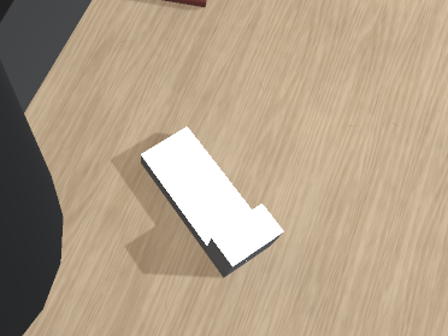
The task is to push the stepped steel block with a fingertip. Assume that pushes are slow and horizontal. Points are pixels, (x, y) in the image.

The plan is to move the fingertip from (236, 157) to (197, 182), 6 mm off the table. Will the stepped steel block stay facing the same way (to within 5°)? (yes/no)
no
